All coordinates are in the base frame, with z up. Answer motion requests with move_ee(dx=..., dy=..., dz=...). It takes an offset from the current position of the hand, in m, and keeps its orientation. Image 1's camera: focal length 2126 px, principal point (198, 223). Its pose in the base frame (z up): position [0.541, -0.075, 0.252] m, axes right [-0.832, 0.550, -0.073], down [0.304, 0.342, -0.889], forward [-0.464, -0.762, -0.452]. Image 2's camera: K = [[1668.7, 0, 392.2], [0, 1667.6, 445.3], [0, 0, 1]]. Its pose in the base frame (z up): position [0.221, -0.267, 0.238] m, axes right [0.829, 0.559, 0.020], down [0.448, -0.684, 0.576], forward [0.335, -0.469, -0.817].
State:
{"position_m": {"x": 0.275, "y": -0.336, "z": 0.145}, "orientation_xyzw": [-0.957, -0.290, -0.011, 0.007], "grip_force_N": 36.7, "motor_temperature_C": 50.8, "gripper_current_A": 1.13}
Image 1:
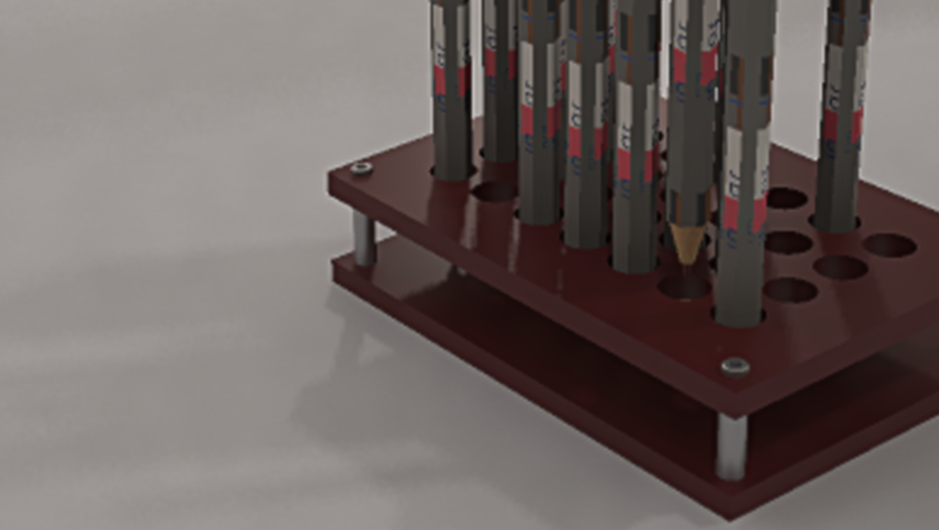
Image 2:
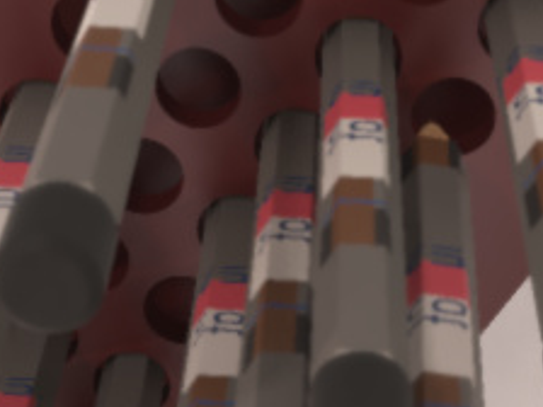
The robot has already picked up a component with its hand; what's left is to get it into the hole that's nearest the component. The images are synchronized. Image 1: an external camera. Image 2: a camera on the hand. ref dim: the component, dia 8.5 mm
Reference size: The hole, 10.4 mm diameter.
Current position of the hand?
{"x": 0.275, "y": -0.336, "z": 0.145}
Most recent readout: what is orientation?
[-0.957, -0.290, -0.011, 0.007]
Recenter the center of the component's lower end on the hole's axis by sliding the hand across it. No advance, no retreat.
move_ee(dx=0.002, dy=0.002, dz=0.000)
